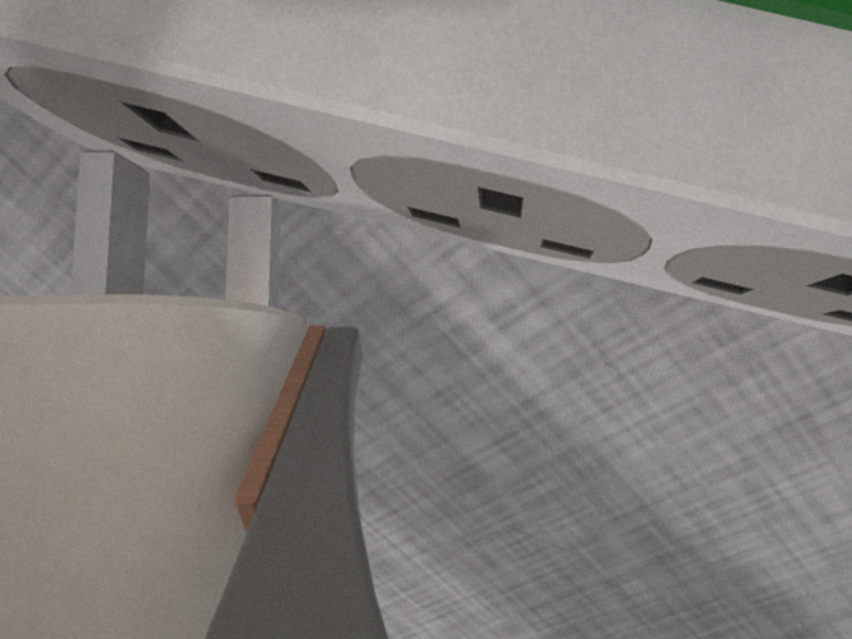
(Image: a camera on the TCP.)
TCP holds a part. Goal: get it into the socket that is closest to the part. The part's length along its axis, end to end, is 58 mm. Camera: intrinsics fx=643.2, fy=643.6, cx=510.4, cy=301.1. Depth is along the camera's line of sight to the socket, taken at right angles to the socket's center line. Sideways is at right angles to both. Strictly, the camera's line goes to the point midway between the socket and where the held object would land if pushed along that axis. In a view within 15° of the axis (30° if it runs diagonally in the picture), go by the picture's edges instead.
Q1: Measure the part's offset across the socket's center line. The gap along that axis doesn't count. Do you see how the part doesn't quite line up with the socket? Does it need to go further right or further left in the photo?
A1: It needs to go further right.
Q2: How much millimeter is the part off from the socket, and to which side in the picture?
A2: 3.2 mm to the left
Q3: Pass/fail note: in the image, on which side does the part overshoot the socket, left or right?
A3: Left
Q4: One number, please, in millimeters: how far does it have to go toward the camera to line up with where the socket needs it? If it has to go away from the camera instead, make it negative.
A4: -4.7 mm
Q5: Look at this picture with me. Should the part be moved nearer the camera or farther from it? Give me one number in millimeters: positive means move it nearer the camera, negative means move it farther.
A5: -4.7 mm
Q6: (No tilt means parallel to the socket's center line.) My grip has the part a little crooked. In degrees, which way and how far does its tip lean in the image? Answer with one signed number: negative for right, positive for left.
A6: 13°
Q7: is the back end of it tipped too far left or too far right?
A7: right
